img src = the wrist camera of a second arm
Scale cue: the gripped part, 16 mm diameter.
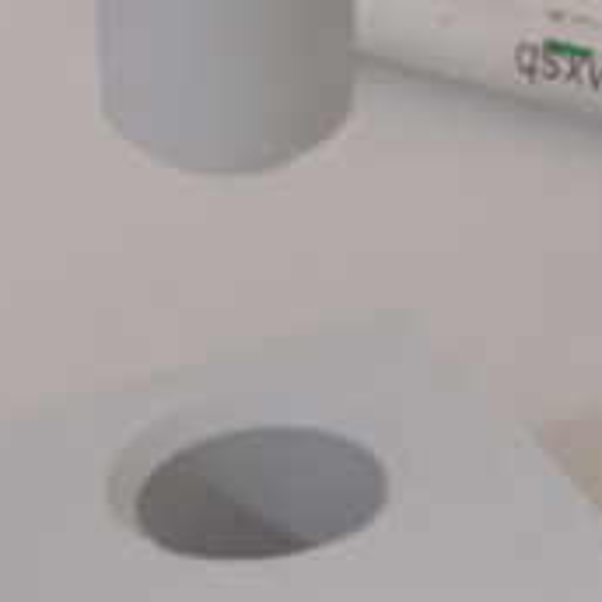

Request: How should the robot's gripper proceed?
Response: Tilt the gripped part's top 4.8° to the left and 7.0° further from the camera, pivoting on its bottom. Shift the gripped part 1 mm to the left and 2 mm nearer to the camera. Then push it straight in.
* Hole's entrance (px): (258, 471)
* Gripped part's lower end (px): (228, 123)
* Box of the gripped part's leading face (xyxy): [134, 72, 322, 176]
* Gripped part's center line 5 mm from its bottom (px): (226, 53)
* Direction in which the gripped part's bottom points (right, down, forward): [0.00, 0.68, 0.73]
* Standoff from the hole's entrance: 25 mm
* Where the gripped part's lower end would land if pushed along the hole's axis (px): (270, 458)
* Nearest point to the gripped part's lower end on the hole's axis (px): (215, 135)
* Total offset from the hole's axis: 2 mm
